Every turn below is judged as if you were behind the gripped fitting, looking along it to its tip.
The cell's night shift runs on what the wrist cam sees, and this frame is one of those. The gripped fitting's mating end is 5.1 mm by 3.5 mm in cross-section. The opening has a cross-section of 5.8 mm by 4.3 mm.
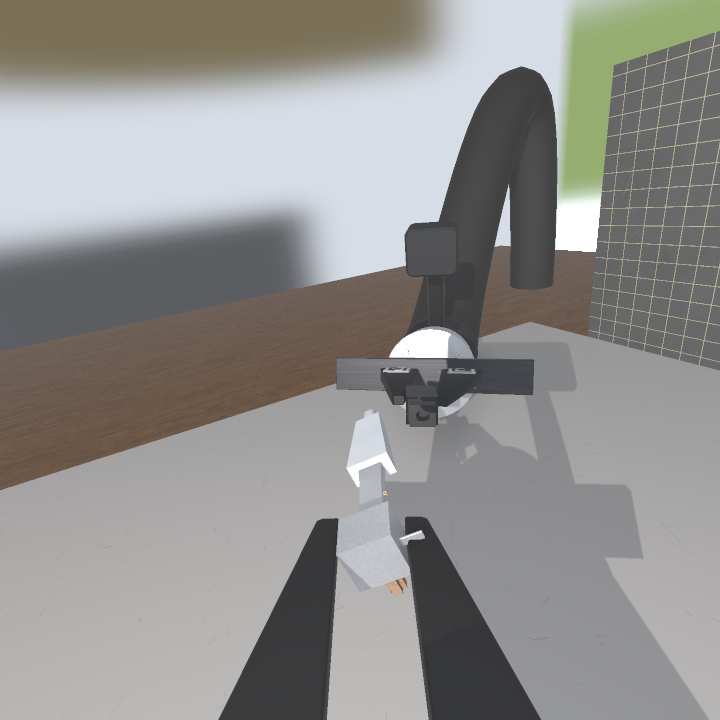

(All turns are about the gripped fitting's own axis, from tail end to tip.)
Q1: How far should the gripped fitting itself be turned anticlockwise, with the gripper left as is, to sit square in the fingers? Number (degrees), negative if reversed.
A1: -24
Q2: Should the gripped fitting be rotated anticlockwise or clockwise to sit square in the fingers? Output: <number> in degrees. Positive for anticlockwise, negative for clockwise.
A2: -24
